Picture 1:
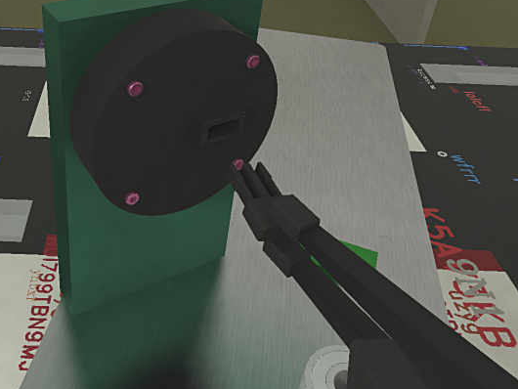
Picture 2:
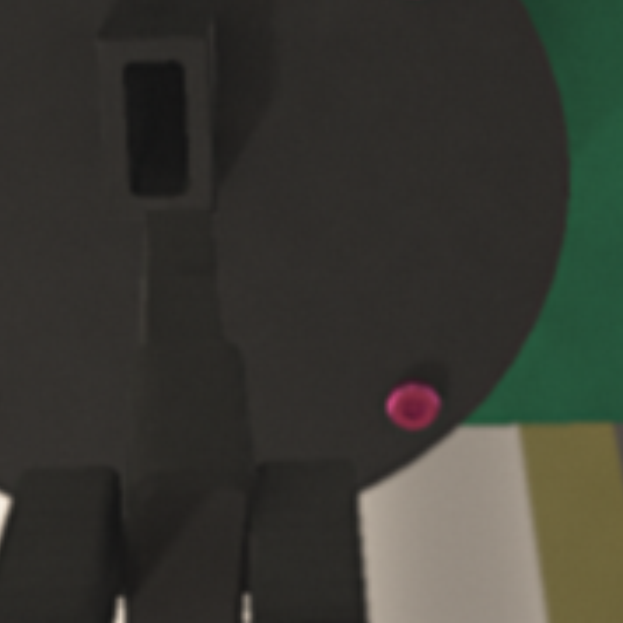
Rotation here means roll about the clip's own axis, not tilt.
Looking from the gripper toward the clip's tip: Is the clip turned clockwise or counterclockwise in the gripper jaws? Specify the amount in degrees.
5.9° clockwise
